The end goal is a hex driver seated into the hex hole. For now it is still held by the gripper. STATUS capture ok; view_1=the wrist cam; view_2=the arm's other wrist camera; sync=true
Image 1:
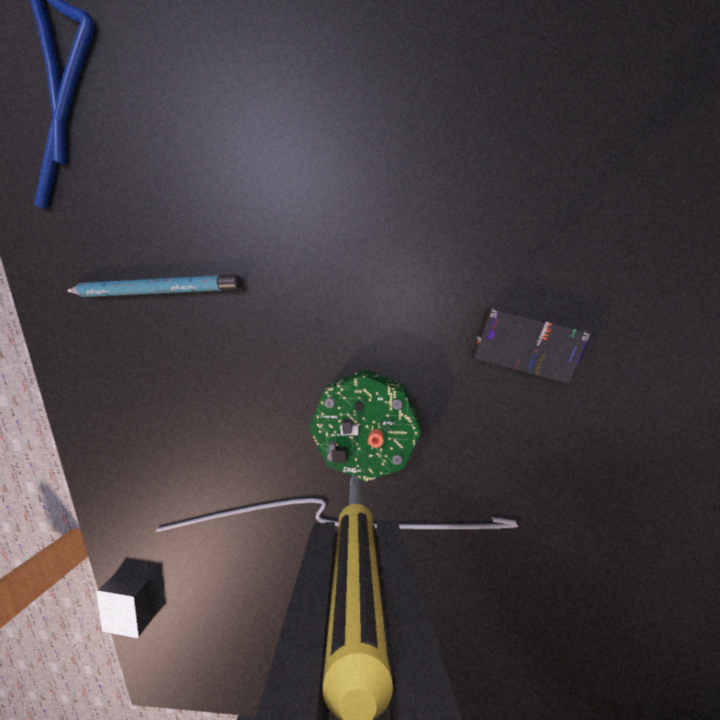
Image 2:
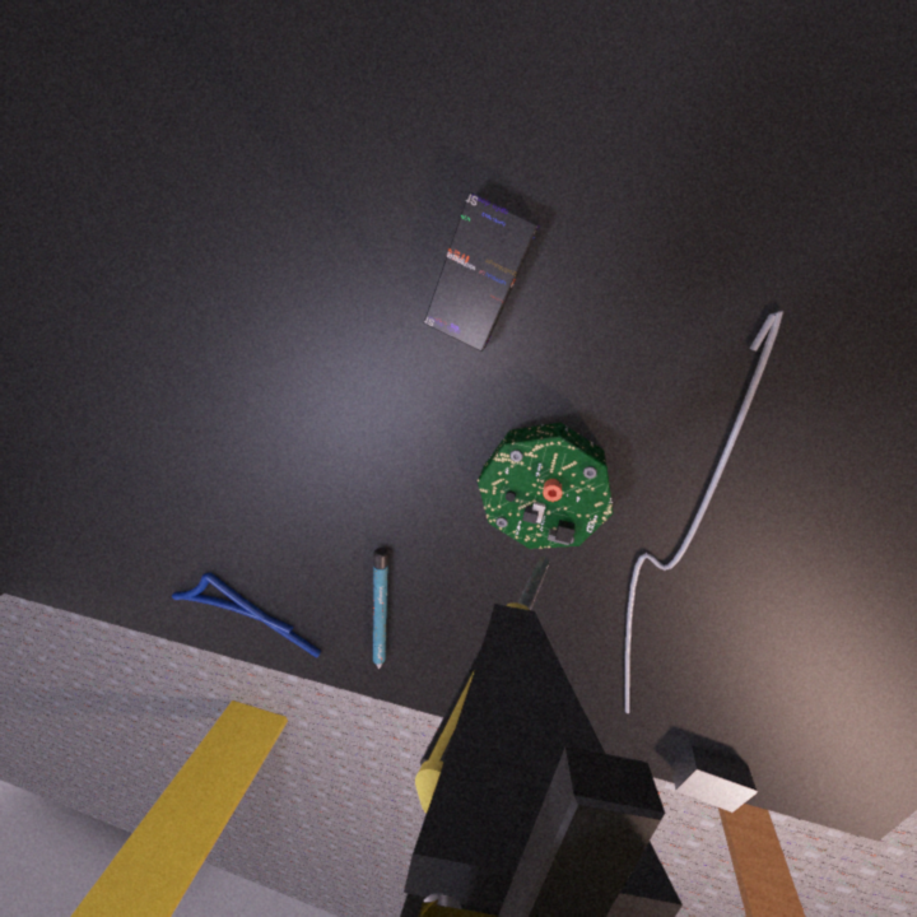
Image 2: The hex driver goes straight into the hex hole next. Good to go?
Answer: No. Swing the hex driver's rear end 10° right and 11° to the far side, pivoting on its tip. Shift the hex driver 1.1 mm right and 5.8 mm to the near side. Then push it straight in.

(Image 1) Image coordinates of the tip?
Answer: [355, 479]

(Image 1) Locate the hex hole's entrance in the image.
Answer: [375, 440]

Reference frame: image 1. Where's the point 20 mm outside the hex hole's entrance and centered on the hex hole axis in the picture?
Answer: [372, 456]

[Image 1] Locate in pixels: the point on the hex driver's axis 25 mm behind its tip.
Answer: [355, 503]

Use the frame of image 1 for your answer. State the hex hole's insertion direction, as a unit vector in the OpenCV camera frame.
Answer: [0.13, -0.19, 0.97]

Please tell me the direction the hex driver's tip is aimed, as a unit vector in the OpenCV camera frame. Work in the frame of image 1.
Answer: [-0.02, 0.01, 1.00]

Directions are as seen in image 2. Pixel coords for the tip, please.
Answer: [544, 561]

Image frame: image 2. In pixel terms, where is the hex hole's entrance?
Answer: [552, 493]

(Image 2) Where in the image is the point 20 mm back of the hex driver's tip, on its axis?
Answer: [532, 587]

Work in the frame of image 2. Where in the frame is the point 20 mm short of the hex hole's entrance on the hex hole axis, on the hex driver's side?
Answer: [550, 516]

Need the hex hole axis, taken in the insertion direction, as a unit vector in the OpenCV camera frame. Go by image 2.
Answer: [0.24, -0.45, 0.86]

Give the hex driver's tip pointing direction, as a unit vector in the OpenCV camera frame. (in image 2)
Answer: [0.40, -0.26, 0.88]

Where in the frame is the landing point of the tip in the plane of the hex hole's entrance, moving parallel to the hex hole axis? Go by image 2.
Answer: [549, 503]

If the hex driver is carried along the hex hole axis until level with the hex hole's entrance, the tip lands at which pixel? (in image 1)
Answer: [365, 440]
